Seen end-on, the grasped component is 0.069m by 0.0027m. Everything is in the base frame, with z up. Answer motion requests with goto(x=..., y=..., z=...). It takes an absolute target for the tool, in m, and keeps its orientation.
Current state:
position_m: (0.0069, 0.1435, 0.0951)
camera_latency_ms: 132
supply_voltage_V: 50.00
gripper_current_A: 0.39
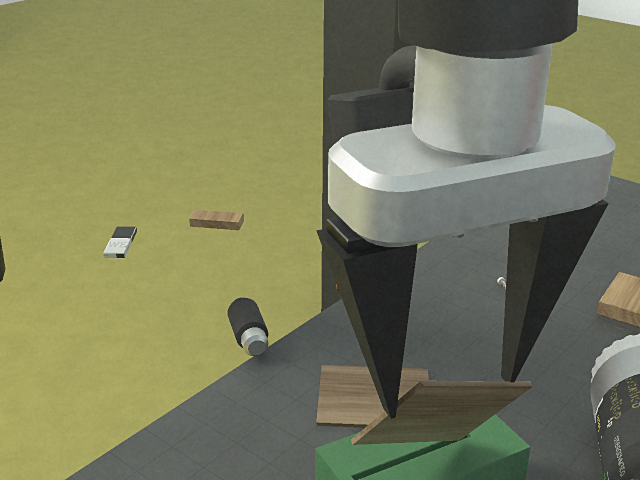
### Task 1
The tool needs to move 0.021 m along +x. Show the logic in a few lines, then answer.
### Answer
Now at (0.0069, 0.1435, 0.0951)
Move by (0.0210, 0.0000, 0.0000)
x: 0.0069 + 0.0210 = 0.0279
y: 0.1435 + 0.0000 = 0.1435
z: 0.0951 + 0.0000 = 0.0951
Answer: goto(x=0.0279, y=0.1435, z=0.0951)
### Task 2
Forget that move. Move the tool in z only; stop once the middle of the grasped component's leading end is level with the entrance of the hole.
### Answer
goto(x=0.0069, y=0.1435, z=0.0808)
